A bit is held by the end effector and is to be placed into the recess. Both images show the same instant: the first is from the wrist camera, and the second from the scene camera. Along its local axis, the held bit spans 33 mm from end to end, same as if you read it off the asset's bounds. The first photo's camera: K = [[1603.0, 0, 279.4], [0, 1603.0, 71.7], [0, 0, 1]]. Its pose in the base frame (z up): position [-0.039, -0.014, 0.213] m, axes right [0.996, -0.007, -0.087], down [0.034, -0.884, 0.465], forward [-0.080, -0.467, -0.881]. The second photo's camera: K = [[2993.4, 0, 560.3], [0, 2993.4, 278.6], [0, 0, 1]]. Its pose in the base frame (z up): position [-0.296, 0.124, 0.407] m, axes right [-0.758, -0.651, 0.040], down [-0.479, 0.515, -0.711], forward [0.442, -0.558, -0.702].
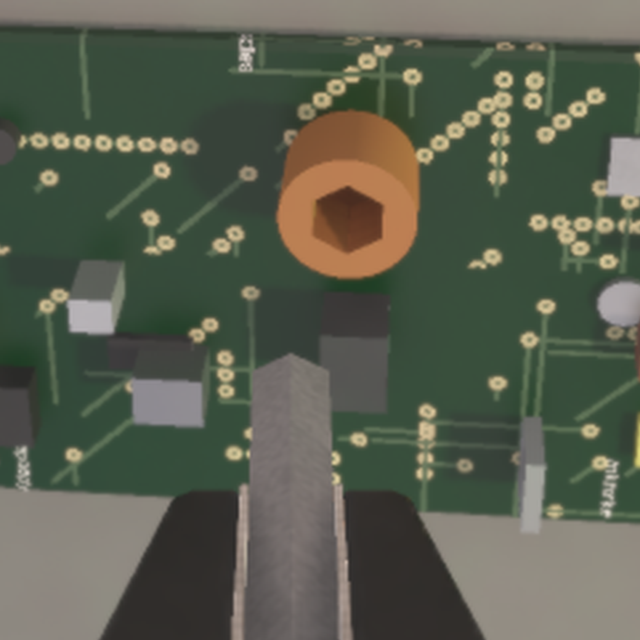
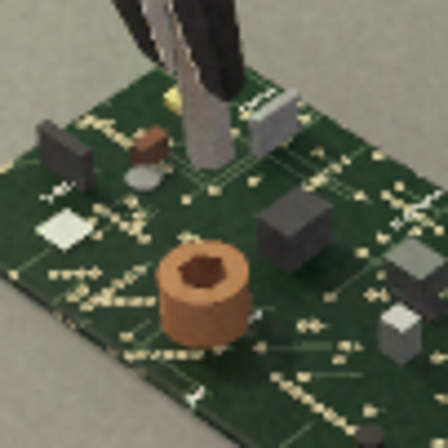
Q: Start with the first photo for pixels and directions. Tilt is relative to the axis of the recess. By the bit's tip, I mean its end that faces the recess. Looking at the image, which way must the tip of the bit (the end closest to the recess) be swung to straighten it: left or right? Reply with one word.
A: right
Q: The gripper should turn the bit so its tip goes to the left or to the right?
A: So the tip goes to the right.
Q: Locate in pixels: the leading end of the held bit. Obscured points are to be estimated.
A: [290, 385]
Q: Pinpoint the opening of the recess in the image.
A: [347, 220]
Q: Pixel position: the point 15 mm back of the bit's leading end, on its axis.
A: [291, 507]
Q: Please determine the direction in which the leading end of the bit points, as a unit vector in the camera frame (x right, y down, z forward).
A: [0.00, -0.47, 0.88]
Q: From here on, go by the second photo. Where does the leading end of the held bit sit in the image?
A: [210, 156]
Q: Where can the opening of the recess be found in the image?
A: [203, 272]
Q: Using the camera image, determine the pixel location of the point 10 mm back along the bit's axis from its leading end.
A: [203, 104]
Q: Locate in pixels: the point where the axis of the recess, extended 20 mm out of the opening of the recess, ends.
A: [197, 178]
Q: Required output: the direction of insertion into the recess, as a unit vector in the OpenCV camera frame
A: [-0.04, 0.71, 0.70]
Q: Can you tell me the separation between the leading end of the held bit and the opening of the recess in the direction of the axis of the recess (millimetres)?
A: 26.7
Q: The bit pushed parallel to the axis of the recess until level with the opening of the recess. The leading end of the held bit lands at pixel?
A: [218, 283]
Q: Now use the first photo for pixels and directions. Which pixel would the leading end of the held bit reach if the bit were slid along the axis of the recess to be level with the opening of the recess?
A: [312, 216]
